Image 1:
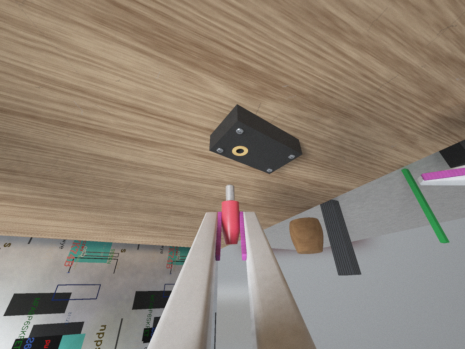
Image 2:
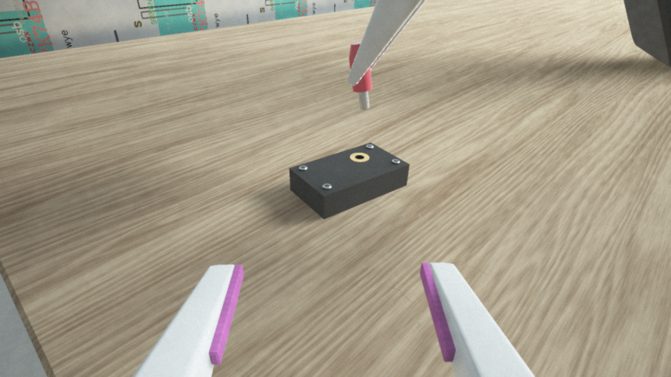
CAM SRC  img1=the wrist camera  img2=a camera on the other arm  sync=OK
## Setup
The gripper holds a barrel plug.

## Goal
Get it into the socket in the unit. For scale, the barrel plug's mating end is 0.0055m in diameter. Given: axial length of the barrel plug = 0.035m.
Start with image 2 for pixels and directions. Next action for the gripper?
Tilt the barrel plug's tail end 10° right, pivoting on its tip. Move the barrel plug 1.2 mm left and 7.1 mm towards the camera. Then push it straight in.
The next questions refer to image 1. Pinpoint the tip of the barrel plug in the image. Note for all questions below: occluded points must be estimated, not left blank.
(229, 185)
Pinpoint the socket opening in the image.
(240, 151)
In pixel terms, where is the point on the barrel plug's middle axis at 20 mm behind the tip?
(230, 217)
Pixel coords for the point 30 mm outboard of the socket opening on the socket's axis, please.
(241, 190)
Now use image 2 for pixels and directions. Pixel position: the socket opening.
(359, 157)
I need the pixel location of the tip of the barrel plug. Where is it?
(364, 108)
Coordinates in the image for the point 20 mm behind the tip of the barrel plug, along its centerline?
(360, 72)
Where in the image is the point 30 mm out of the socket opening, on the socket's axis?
(362, 107)
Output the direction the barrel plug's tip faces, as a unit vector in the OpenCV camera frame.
[0.15, 0.86, 0.50]
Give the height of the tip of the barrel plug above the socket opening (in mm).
26.4
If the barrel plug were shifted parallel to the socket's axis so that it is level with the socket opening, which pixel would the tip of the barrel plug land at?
(362, 151)
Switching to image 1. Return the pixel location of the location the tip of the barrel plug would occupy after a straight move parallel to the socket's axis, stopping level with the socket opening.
(229, 151)
